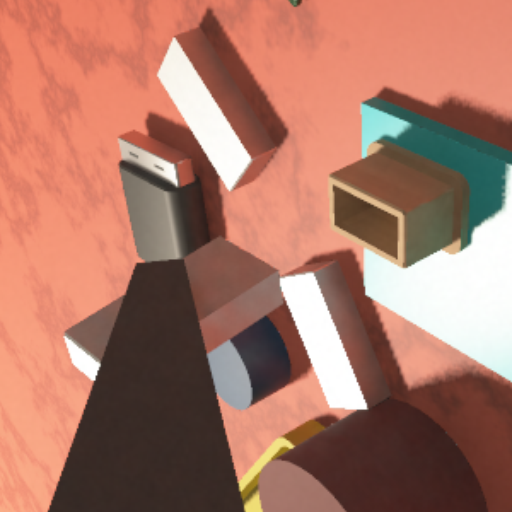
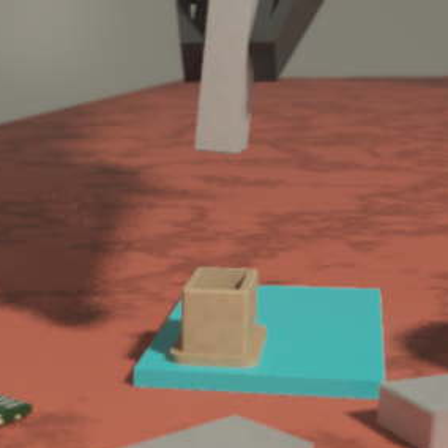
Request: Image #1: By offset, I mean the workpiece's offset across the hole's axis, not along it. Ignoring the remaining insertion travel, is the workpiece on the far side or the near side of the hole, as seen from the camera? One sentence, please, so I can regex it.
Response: It is on the far side.
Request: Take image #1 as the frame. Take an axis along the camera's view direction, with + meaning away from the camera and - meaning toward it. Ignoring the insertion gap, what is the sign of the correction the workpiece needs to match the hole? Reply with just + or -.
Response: -
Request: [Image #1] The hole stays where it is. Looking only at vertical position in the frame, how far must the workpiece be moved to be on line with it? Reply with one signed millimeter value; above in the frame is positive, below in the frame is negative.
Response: -1.5 mm
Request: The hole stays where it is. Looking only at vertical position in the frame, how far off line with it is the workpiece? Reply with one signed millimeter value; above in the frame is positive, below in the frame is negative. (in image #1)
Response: +1.5 mm
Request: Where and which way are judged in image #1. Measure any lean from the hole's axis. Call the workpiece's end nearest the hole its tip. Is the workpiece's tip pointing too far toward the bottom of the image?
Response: No
